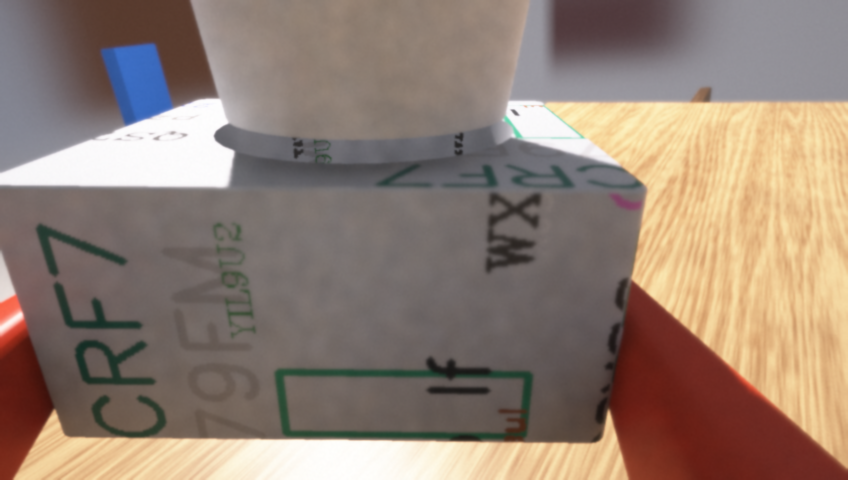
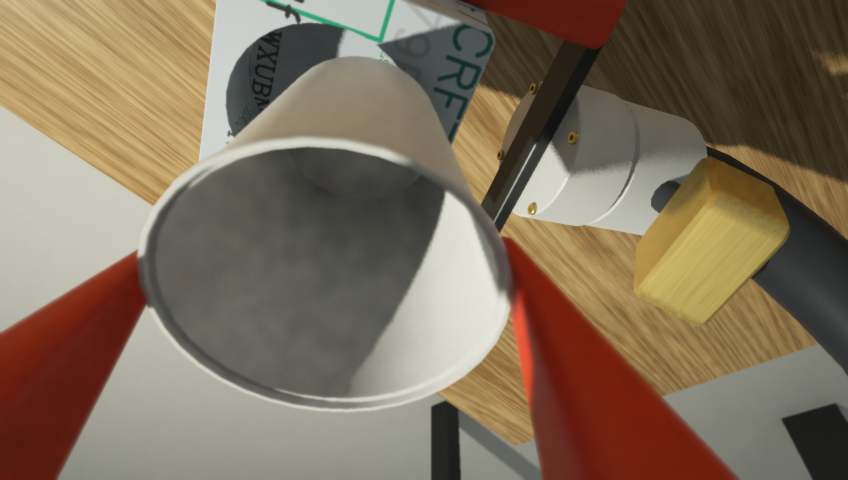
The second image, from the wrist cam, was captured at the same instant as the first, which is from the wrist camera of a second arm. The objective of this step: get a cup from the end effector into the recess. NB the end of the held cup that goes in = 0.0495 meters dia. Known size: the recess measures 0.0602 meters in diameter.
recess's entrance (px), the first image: (367, 126)
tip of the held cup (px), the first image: (369, 110)
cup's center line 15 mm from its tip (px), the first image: (365, 21)
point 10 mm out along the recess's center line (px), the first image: (365, 76)
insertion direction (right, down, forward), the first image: [0.00, 0.92, 0.39]
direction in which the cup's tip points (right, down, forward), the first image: [0.00, 0.92, 0.39]
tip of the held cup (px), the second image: (360, 134)
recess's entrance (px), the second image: (322, 120)
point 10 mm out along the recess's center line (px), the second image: (317, 134)
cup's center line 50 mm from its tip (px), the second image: (343, 228)
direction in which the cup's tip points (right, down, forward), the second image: [-0.02, -0.61, 0.79]
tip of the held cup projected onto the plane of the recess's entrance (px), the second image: (361, 127)
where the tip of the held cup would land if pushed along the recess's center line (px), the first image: (370, 139)
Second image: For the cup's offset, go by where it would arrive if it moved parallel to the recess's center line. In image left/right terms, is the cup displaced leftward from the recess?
No
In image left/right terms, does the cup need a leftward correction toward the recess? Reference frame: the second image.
Yes
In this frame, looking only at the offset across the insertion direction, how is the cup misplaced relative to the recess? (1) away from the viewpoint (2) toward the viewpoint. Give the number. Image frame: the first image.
2
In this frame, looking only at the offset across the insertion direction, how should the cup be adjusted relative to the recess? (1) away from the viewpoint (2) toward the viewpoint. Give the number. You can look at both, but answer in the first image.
1
